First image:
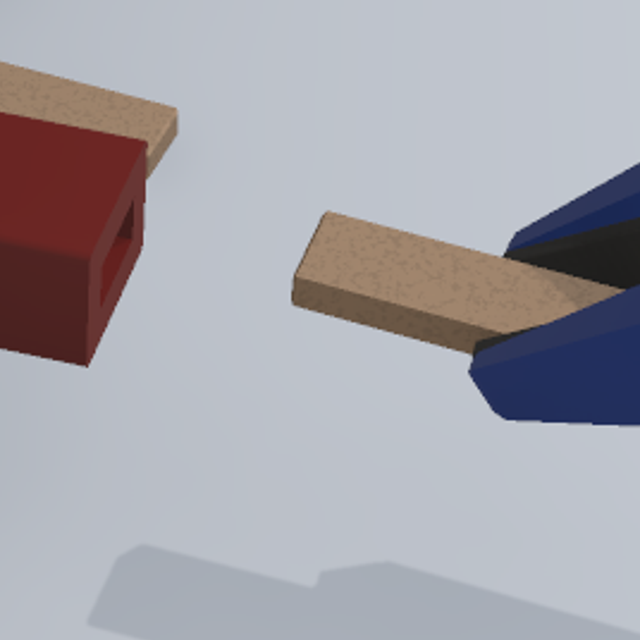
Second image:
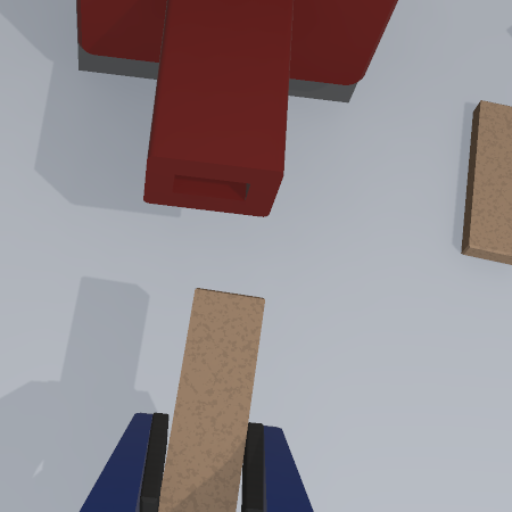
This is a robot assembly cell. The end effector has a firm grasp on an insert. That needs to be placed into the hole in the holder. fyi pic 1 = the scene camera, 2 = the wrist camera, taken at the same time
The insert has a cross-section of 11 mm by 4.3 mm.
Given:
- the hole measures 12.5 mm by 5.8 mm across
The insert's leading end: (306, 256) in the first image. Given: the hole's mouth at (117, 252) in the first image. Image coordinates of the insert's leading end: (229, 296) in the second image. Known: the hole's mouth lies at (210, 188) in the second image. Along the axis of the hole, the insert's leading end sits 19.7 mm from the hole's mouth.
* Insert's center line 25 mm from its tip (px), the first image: (534, 318)
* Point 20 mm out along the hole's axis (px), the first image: (299, 290)
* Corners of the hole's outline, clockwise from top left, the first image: (134, 197), (132, 239), (100, 309), (101, 266)
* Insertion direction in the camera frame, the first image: [-0.96, -0.20, 0.20]
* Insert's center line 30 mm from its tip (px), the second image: (200, 486)
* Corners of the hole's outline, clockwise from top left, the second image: (174, 174), (250, 183), (245, 201), (172, 192)
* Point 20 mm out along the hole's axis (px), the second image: (200, 297)
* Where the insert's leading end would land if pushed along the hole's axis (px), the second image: (238, 188)
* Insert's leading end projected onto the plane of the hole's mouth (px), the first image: (129, 221)
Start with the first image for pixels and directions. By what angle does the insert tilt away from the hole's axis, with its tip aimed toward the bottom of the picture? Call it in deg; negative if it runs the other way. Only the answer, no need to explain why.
-4
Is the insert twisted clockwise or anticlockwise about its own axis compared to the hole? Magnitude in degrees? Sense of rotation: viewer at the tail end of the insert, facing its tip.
Anticlockwise, 4°
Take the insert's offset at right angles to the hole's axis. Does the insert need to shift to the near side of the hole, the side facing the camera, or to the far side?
near
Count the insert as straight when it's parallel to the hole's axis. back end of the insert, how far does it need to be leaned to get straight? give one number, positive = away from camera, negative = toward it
+2°
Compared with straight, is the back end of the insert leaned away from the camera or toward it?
Toward the camera
